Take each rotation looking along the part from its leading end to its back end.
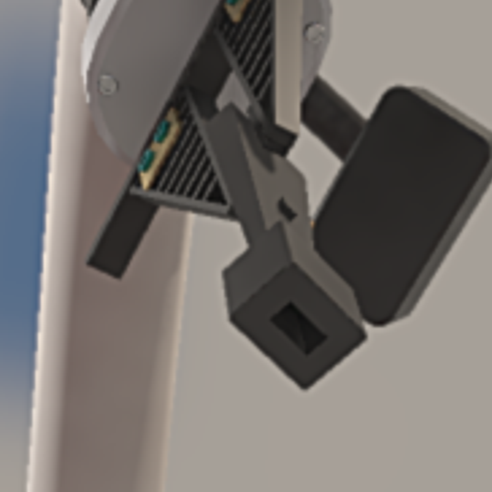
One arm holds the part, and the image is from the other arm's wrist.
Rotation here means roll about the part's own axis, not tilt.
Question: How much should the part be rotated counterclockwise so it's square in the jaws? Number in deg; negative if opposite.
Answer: 18

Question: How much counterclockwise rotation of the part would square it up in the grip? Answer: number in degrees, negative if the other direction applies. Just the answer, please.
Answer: 18
